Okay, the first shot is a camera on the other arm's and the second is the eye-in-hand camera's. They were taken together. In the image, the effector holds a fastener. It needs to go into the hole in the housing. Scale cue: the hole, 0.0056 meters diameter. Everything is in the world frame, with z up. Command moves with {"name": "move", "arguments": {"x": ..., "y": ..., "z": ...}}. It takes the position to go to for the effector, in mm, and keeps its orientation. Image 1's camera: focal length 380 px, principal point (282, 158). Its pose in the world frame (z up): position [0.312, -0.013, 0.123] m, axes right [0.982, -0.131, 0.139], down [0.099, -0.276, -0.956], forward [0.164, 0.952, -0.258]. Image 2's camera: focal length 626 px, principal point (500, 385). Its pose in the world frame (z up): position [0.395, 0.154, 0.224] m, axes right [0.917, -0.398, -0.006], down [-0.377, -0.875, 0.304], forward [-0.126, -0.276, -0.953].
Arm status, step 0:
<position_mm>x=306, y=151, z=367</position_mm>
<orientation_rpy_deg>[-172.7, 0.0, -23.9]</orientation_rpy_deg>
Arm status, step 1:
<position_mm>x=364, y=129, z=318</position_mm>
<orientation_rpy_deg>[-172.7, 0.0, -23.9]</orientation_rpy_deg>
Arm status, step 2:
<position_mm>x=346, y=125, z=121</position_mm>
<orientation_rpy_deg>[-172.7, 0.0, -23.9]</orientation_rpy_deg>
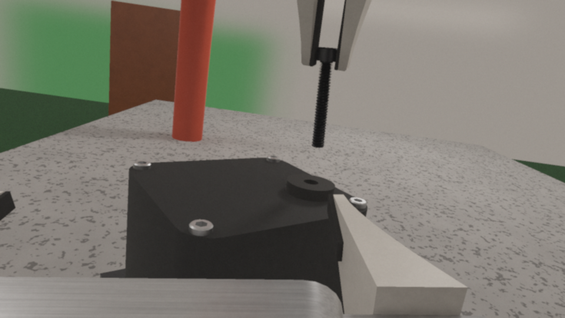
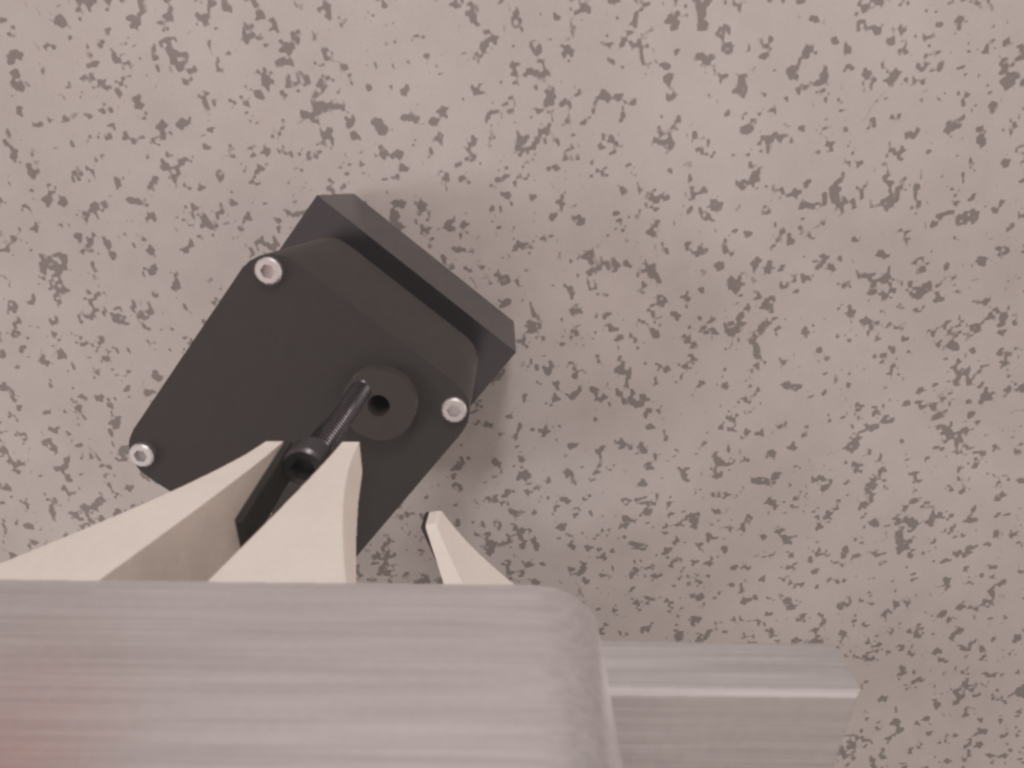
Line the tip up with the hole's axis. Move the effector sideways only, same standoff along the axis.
{"name": "move", "arguments": {"x": 344, "y": 117, "z": 121}}
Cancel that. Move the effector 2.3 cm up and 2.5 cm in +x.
{"name": "move", "arguments": {"x": 371, "y": 125, "z": 144}}
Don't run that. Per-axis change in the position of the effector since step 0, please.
x=40, y=-26, z=-246
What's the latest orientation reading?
[-172.7, 0.0, -23.9]
